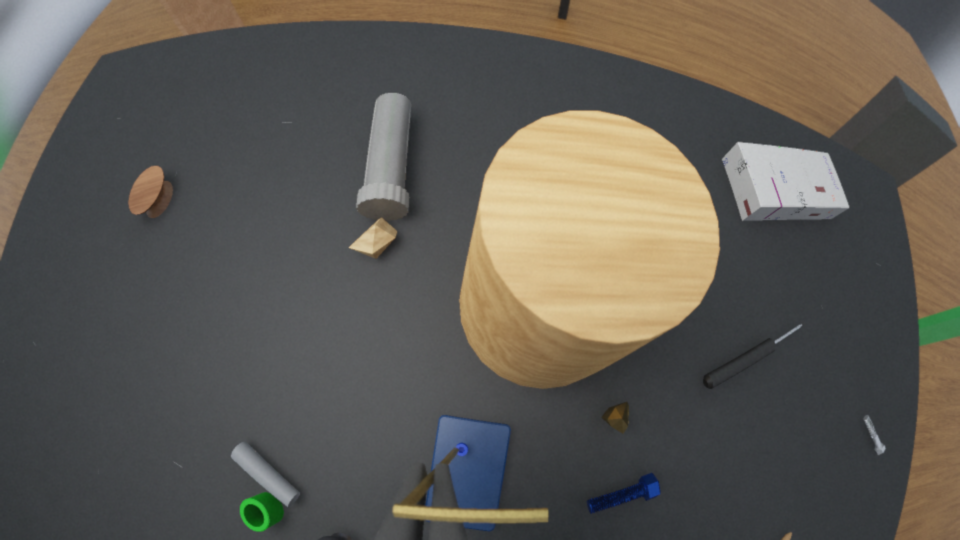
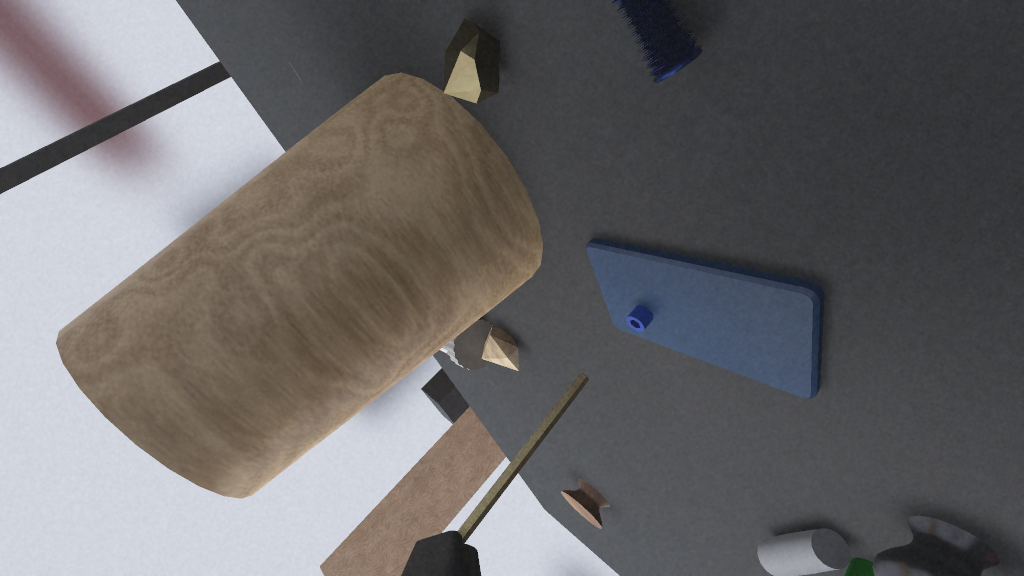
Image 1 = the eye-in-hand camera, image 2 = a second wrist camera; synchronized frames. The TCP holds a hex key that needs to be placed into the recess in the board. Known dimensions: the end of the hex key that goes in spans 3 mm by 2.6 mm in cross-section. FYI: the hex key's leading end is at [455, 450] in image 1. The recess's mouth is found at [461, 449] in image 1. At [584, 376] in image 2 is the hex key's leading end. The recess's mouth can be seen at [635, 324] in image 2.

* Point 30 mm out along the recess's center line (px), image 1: [457, 462]
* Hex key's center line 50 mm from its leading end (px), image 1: [433, 476]
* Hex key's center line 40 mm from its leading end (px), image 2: [484, 506]
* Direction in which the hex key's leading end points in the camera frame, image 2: [0.64, -0.69, 0.34]
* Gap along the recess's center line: 20 mm
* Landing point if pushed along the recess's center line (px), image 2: [627, 325]
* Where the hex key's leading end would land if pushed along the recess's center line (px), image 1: [458, 443]

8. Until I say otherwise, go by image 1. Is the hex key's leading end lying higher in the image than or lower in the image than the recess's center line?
Higher

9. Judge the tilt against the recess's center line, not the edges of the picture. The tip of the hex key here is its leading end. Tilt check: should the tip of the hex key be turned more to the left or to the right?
left

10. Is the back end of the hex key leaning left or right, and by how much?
Left, 4°

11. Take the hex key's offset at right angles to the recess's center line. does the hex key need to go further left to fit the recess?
no

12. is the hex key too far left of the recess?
yes

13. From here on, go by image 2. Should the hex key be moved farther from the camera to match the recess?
No

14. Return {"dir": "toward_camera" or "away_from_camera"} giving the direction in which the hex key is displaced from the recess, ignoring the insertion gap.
{"dir": "away_from_camera"}
